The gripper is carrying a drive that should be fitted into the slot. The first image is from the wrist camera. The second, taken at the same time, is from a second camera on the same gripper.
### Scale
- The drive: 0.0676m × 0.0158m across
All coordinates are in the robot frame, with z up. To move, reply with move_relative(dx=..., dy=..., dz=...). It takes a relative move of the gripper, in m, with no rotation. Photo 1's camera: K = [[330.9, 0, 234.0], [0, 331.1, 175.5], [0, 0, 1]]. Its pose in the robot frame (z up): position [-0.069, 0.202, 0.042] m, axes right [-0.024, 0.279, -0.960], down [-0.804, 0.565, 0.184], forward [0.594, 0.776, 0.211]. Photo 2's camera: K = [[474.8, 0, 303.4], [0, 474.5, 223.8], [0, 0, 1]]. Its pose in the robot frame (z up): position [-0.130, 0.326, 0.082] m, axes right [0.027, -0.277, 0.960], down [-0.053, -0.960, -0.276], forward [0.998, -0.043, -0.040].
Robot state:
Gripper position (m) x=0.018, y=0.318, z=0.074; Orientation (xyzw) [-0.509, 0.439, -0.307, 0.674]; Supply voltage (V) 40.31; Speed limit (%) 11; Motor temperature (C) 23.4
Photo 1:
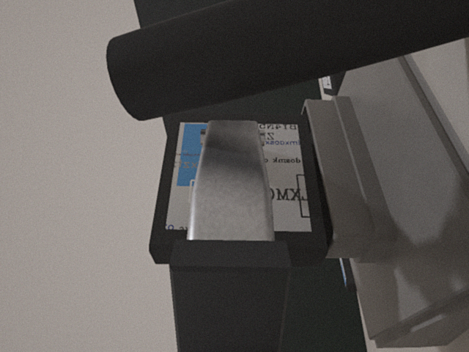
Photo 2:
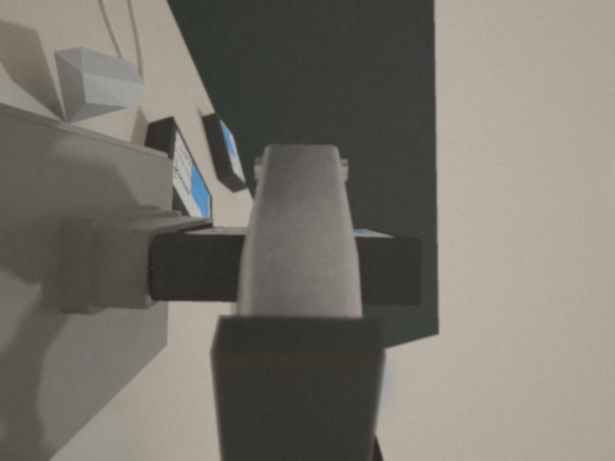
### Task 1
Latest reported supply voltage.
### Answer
40.31 V
